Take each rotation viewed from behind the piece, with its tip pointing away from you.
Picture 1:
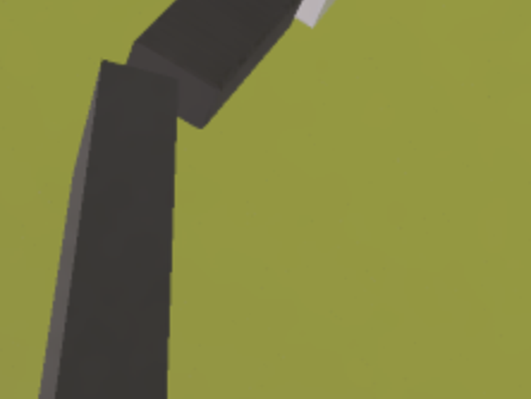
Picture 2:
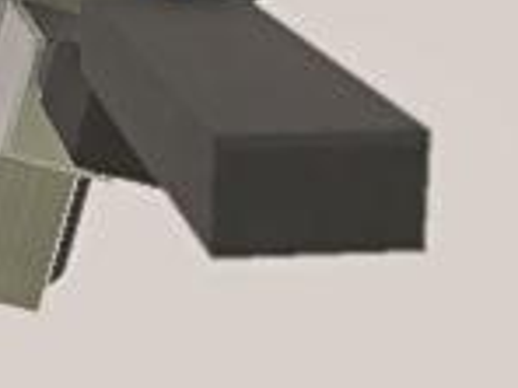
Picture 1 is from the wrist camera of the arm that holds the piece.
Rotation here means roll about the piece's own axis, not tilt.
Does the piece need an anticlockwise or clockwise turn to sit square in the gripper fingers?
Anticlockwise
